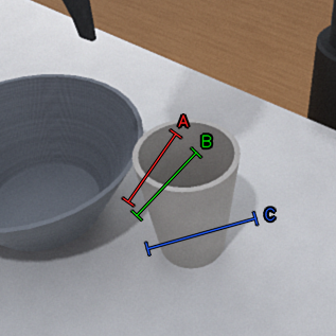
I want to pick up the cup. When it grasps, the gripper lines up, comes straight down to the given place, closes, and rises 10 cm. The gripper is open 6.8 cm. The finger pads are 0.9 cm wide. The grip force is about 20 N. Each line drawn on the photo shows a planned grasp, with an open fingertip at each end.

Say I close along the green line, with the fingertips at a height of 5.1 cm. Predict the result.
It's held firmly, and lifts cleanly.
